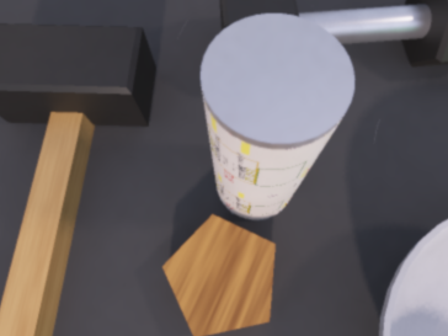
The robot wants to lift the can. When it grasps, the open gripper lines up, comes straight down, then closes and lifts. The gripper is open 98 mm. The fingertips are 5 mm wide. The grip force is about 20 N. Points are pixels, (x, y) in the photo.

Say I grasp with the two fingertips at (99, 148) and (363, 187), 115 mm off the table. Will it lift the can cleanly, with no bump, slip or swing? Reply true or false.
false
